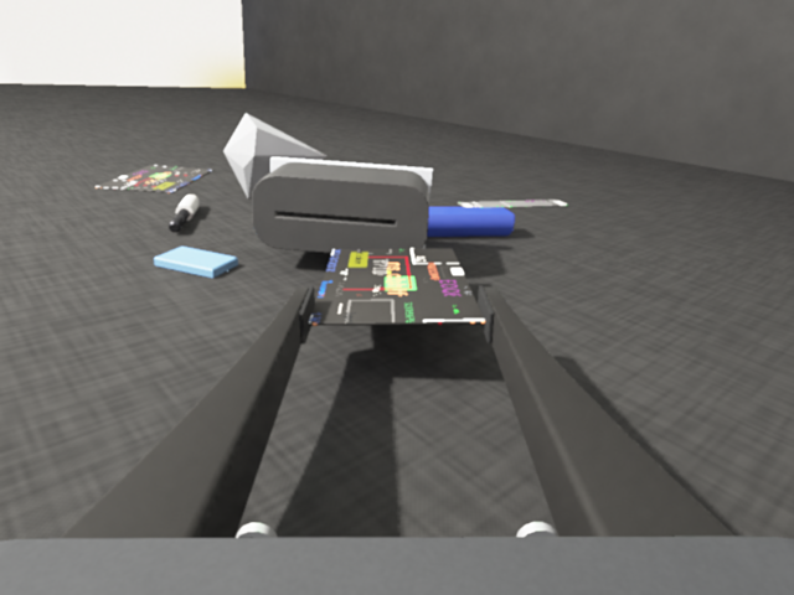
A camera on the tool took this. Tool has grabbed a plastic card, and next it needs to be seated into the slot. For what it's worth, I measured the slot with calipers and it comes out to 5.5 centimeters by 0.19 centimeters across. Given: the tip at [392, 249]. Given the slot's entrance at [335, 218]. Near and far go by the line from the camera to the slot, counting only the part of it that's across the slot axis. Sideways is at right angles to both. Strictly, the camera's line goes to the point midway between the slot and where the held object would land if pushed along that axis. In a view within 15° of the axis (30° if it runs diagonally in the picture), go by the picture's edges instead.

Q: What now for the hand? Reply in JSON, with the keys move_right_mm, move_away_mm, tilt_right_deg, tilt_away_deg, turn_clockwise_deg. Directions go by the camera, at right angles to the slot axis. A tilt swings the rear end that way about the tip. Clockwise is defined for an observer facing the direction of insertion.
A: {"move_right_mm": -29.3, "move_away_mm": -2.5, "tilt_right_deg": -3, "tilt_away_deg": 5, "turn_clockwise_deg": 4}
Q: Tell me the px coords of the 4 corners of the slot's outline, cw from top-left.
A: [276, 212], [394, 221], [394, 225], [276, 216]
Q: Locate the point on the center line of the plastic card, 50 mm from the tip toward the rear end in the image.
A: [395, 285]
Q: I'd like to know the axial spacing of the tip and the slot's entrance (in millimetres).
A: 5 mm
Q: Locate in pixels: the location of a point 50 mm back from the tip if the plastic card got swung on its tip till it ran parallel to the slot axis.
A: [385, 292]
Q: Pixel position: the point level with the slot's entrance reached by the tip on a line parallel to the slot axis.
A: [393, 246]
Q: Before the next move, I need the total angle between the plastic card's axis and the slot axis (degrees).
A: 5°
